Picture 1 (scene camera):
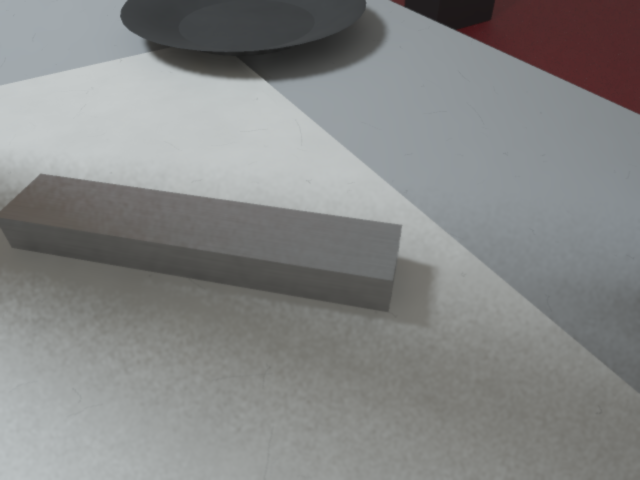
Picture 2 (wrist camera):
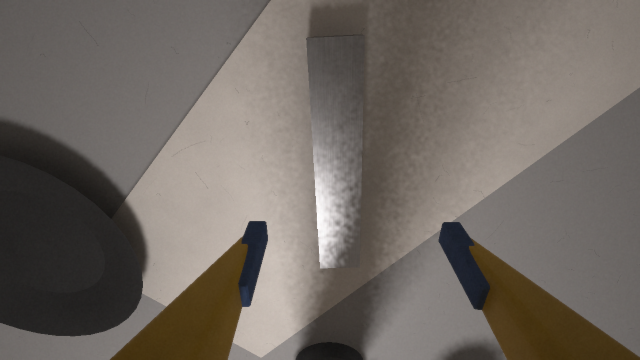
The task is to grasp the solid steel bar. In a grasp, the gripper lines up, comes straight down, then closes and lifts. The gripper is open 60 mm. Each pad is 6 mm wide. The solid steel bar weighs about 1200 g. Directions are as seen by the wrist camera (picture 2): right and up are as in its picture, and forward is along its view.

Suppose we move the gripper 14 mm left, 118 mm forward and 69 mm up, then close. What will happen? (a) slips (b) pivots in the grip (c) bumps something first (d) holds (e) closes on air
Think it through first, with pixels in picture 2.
Open fingertips: (276, 111) and (357, 111)
Their height above the table: 13 mm
Way in: a finger hits the solid steel bar at (359, 109).
Answer: c

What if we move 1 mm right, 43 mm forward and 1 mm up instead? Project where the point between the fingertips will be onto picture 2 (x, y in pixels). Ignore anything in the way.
(344, 213)

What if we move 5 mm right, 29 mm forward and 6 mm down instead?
(357, 232)

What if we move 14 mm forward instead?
(348, 224)

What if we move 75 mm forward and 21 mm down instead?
(339, 244)

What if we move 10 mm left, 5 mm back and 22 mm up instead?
(324, 166)

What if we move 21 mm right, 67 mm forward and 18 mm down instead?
(376, 242)

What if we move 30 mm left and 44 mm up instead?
(266, 104)

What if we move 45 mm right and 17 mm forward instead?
(458, 223)
